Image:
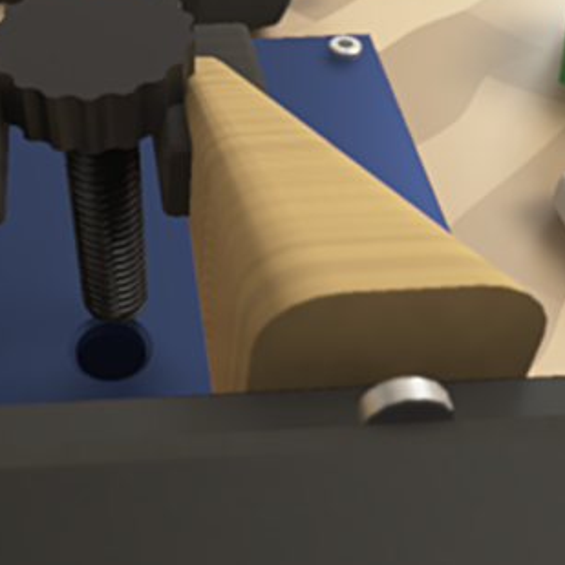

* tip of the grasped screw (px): (115, 297)
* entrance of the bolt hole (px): (110, 347)
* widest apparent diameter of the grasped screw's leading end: 64 px
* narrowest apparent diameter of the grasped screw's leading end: 52 px
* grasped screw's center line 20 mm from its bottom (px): (104, 177)
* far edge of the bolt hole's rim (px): (108, 318)
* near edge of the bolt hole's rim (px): (112, 377)
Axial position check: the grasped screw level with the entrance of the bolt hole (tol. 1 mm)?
no
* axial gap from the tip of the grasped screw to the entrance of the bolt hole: 5 mm
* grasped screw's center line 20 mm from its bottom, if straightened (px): (106, 172)
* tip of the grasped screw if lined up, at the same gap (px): (108, 320)
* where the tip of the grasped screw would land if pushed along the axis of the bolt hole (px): (117, 324)
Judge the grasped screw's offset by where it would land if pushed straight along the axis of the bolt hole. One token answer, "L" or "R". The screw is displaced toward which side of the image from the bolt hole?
R
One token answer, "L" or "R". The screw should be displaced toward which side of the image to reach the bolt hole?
L
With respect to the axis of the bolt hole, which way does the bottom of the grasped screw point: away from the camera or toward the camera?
away
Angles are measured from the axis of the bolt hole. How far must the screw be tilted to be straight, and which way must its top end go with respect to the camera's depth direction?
2 degrees, top end away from the camera
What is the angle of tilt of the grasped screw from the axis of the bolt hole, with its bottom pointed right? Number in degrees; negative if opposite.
1
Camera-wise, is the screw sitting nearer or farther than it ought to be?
farther
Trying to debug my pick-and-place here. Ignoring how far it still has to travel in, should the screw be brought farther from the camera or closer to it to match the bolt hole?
Closer
